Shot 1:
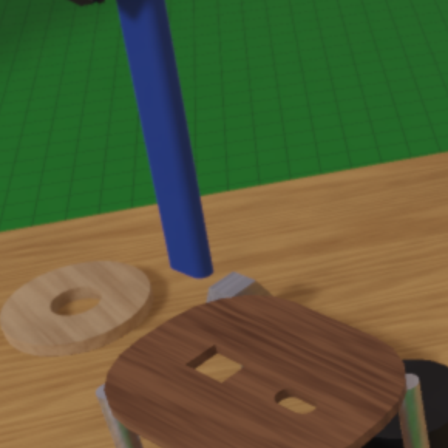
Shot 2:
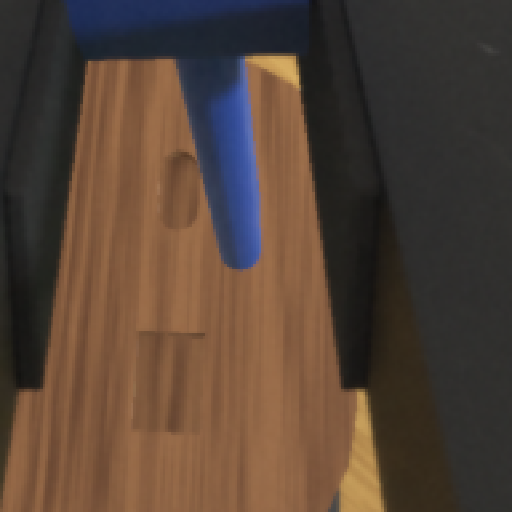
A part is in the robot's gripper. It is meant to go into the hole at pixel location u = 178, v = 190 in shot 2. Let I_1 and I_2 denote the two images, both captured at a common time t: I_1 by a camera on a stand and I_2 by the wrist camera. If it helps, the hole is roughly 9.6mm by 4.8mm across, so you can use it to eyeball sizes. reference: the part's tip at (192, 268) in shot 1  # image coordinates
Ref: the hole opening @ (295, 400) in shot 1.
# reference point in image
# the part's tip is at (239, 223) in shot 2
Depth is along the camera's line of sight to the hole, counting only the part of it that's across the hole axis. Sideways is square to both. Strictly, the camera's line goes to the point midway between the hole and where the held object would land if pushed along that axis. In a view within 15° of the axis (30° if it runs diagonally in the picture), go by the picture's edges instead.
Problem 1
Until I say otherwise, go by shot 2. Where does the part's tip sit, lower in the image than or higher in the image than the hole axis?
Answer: Lower
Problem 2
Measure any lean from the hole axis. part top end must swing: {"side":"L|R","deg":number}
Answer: {"side":"R","deg":4}
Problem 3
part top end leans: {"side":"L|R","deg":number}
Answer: {"side":"L","deg":4}
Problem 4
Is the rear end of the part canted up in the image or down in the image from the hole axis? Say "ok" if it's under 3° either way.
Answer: ok
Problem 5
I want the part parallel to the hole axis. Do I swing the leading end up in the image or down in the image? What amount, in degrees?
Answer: Up, 1°
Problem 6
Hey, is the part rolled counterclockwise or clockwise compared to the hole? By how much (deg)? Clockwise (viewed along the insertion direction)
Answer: Counterclockwise, 3°
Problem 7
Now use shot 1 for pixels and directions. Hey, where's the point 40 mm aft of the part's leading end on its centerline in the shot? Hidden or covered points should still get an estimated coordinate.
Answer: (149, 49)
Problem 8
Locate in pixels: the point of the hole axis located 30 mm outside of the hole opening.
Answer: (264, 269)
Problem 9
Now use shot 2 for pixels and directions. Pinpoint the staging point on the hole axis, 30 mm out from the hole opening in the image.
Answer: (175, 111)
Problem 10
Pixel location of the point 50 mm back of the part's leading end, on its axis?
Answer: (205, 14)
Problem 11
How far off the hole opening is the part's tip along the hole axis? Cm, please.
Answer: 3.0 cm
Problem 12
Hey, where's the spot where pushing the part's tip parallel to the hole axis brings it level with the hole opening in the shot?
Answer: (231, 286)
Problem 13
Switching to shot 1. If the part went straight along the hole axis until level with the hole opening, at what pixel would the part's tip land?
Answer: (229, 400)
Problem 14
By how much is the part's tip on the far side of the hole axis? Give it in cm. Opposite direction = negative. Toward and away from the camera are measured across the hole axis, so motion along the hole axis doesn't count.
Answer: +0.5
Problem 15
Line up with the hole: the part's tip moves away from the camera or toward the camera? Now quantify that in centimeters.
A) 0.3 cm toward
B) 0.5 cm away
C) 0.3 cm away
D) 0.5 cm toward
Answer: D
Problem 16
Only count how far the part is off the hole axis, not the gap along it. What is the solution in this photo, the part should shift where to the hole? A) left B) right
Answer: B
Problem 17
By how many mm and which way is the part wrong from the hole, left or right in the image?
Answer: 12 mm left
